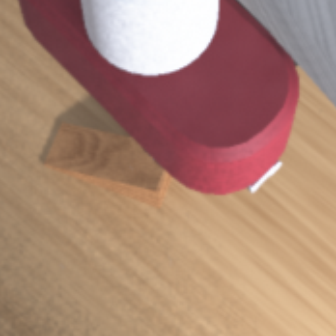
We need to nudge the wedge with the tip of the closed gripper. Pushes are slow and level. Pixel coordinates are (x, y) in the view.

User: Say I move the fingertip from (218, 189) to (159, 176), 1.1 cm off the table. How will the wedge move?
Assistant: It slides along with almost no turn.
